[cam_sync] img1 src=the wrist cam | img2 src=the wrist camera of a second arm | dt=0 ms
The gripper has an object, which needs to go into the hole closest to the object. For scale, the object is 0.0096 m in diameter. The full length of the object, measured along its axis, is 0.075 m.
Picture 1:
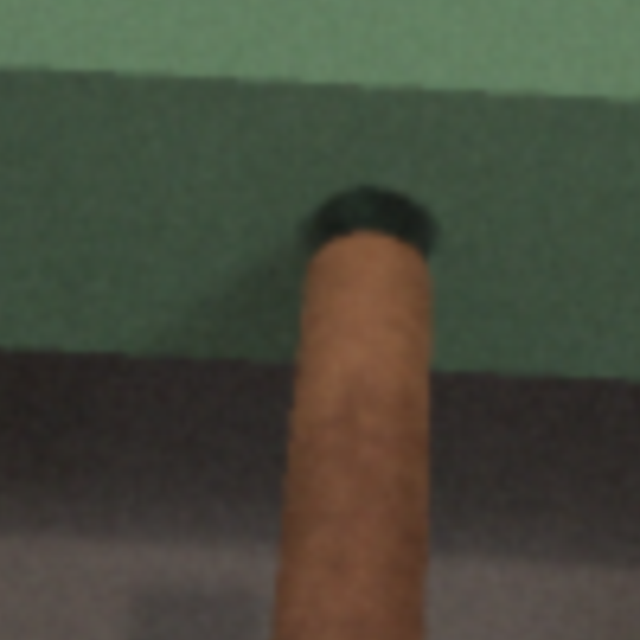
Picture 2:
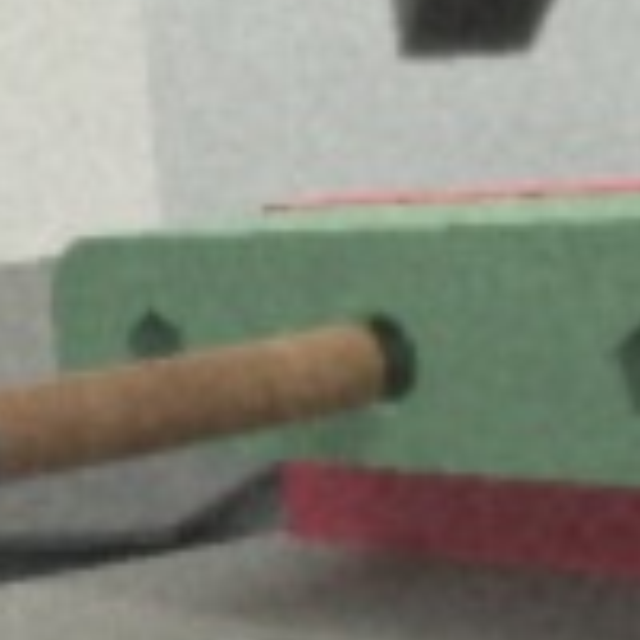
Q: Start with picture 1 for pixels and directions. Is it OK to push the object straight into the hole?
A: Yes. It's lined up and straight, so slide it straight in.
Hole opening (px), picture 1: (370, 247)
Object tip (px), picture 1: (368, 284)
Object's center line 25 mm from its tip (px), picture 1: (352, 558)
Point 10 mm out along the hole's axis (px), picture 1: (365, 341)
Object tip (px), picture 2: (354, 367)
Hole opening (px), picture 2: (380, 363)
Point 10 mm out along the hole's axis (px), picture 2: (316, 376)
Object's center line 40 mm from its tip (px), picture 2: (67, 423)
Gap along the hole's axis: 4.2 mm
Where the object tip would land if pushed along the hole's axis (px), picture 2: (380, 362)
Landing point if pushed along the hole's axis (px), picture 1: (370, 246)
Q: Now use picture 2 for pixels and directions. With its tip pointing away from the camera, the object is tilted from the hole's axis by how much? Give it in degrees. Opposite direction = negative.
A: -0.2
